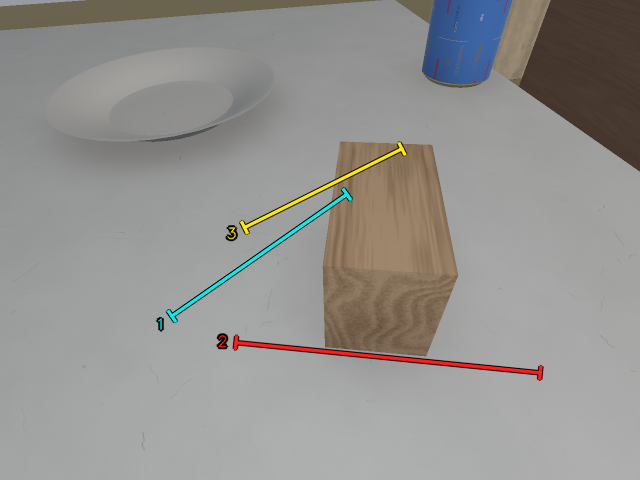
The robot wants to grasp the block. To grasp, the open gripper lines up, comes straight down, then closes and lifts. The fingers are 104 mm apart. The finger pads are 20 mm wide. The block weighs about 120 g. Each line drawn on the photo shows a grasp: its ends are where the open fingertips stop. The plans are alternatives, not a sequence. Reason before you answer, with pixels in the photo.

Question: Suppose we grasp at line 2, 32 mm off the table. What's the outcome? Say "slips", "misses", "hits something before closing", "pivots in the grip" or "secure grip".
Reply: Open fingertips: [235, 342] and [540, 372]
Way in: clear.
Between the pads: nothing. They close 8 mm to the side of it.
Answer: misses

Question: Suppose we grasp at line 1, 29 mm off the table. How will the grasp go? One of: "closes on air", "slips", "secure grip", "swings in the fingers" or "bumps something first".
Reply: Open fingertips: [171, 316] and [346, 194]
Way in: a finger hits the block at [364, 156].
Answer: bumps something first
